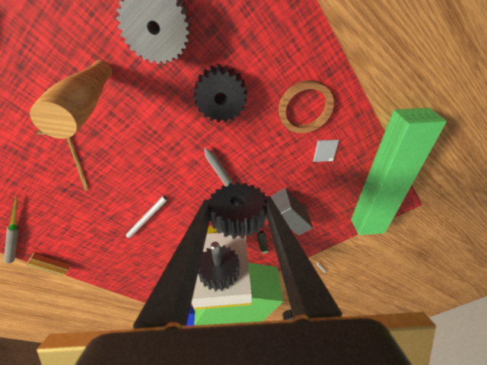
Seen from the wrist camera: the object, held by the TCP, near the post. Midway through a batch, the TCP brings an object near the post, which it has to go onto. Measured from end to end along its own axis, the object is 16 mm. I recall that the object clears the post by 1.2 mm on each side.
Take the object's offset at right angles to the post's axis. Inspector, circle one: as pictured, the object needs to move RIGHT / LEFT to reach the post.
Left

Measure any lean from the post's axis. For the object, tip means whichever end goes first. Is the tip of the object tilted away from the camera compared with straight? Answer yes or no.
no

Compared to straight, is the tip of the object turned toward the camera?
Yes

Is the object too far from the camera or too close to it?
Too close to the camera, by 13.1 mm.

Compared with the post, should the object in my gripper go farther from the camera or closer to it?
It should go farther from the camera.
